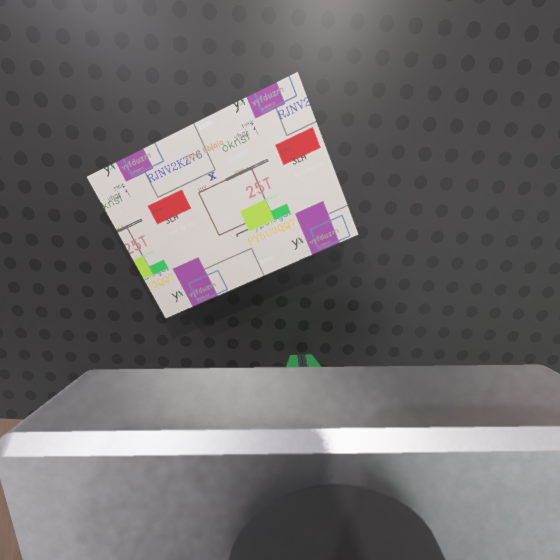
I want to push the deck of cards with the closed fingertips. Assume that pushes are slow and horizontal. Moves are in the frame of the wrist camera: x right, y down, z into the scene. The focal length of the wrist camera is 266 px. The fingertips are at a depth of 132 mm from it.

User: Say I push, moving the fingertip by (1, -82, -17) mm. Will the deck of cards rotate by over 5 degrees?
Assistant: Yes

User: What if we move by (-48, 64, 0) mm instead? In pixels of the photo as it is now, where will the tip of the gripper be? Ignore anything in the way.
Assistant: (204, 492)

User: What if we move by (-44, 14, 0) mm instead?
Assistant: (212, 391)

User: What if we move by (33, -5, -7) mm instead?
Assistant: (373, 357)

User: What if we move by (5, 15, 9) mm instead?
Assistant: (309, 386)
